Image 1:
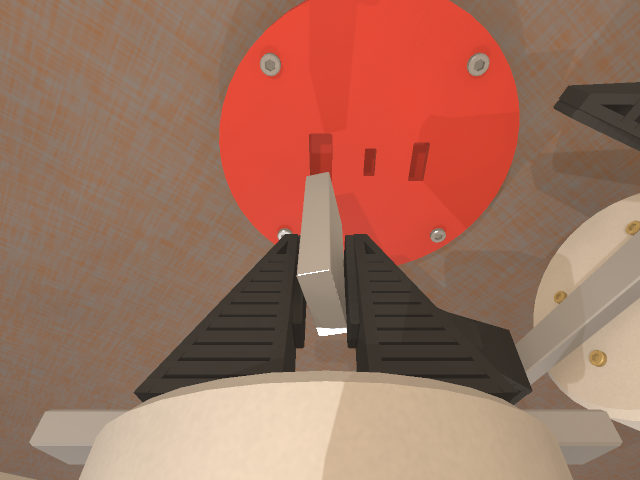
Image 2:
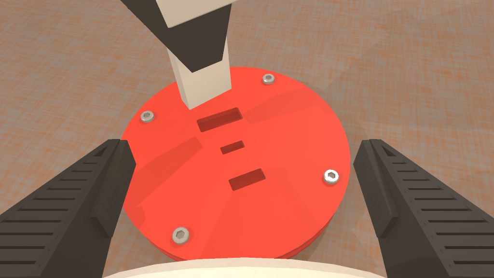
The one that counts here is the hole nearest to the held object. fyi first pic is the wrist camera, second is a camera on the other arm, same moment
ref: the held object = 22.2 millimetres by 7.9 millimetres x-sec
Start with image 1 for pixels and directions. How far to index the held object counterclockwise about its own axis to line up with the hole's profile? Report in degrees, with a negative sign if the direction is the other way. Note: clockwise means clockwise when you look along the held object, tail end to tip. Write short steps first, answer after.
Across its tip, its midline runs from [313, 204] to [335, 200]
Matched to the hole, that would run from [313, 202] to [336, 202]
So it's rolled about 13° counterclockwise
=> -13
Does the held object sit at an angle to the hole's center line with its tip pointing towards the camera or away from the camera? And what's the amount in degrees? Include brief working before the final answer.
If it were straight, the held object would be seen about 31° from end-on
It's seen about 31° from end-on
Its tail end leans 31 - 31 = 0°
=> 0°
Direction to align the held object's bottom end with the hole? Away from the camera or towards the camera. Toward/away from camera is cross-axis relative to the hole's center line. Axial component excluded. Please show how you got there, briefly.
Image 1: tip at [324, 202], hole at [320, 162]
Image 2: tip at [207, 94], hole at [219, 119]
Let g be the gap along the axis, d the offset away from image 1's camera, and s the offset to the right in image 1
s ≈ 1.7 mm
In image 1 it looks 13.4 mm out along the axis: 0.42 g + 0.91 d - 0.01 s = 13.4
In image 2 it looks 12.3 mm out along the axis: 0.64 g - 0.15 d - 0.76 s = 12.3
Solving: g = 22.3 mm, d = 4.5 mm
=> Towards
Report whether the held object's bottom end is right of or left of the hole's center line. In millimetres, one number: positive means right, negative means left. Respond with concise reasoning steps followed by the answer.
Tip at [324, 202], hole at [320, 162]
Gap along the axis ≈ 22.4 mm
Pushed straight in, it lands at [324, 172]
Its miss has a component of 4.3 px right
Scale that way ≈ 2.54 px/mm
Offset = 4.3 / 2.54 = 1.7 mm
=> +1.7
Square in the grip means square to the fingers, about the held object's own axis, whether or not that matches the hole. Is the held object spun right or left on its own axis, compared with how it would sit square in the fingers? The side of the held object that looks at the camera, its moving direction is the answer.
Left
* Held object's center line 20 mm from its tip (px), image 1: [324, 236]
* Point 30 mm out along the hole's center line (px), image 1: [319, 202]
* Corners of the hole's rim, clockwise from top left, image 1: [308, 133], [332, 133], [331, 188], [310, 188]
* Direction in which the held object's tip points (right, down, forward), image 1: [0.00, -0.60, 0.80]
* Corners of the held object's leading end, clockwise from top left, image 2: [181, 99], [222, 78], [231, 88], [189, 110]
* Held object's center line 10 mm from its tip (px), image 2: [203, 77]
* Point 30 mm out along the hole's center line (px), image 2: [213, 76]
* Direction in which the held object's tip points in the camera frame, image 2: [0.03, 0.57, 0.82]
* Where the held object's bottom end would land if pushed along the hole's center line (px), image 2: [212, 124]
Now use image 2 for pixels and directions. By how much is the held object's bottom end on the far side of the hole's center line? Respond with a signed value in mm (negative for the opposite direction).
-2.4
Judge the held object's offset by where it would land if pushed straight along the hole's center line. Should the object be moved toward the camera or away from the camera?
away from the camera
